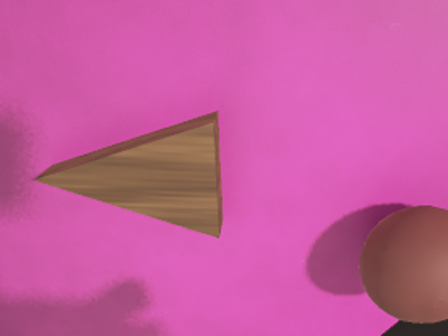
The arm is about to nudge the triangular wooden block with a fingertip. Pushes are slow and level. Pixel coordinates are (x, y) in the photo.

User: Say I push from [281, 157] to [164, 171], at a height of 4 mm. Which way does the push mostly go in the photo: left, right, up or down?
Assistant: left

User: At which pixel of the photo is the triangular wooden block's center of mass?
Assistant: [160, 176]

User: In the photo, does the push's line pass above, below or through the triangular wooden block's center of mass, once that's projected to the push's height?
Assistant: Through it

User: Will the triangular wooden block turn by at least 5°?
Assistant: No
